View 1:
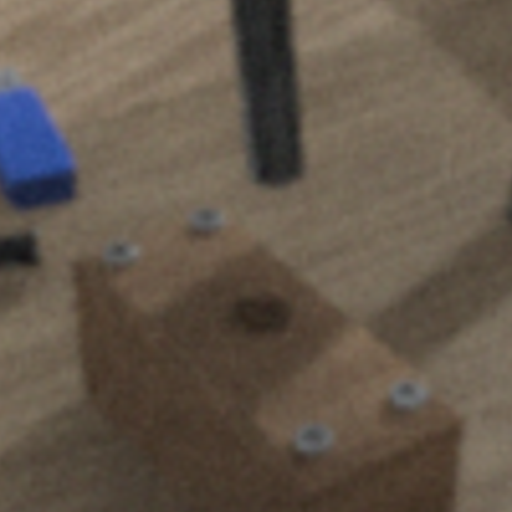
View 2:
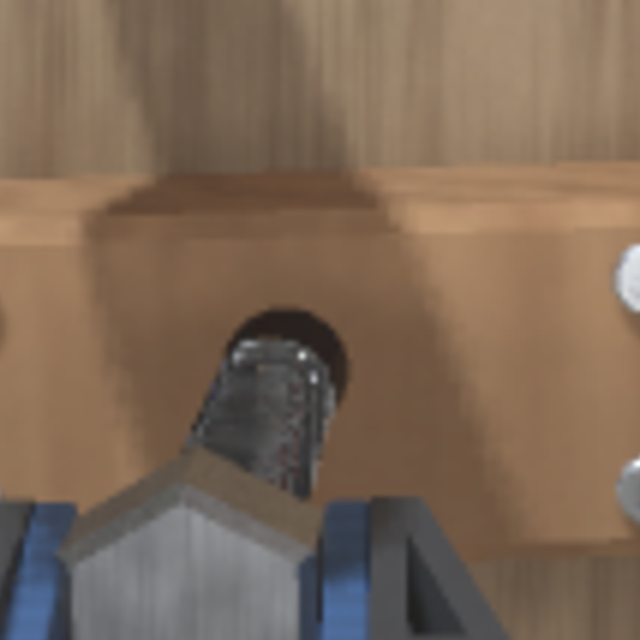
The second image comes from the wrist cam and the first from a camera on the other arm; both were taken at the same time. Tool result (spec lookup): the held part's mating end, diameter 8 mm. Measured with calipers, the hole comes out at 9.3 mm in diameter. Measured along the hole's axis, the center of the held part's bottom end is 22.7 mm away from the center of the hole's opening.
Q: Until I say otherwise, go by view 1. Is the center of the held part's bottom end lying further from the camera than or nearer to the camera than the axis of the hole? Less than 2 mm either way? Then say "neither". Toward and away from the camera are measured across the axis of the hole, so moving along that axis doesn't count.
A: neither
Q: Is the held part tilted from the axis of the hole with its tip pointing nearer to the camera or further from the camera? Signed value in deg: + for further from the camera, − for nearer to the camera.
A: -0.6
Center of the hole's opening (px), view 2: x=285, y=370
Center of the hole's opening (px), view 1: x=260, y=315
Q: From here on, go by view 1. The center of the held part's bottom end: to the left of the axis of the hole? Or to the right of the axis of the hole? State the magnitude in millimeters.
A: 2.3 mm right
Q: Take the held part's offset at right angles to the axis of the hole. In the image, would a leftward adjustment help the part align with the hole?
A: Yes
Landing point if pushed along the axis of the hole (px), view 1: x=276, y=309
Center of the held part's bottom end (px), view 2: x=273, y=396
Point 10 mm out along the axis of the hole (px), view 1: x=259, y=258
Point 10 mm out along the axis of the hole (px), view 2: x=280, y=397
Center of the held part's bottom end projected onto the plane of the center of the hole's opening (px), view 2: x=287, y=334
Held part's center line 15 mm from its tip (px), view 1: x=267, y=73
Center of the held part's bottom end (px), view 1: x=276, y=174
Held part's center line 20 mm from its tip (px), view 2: x=239, y=488
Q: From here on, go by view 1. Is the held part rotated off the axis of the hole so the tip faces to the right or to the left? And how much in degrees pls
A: 4.9° right
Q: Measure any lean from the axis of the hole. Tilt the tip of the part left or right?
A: Left
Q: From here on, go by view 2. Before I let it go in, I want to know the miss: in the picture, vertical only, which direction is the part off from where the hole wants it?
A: Up
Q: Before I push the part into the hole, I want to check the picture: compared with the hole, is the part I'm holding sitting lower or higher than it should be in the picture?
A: higher
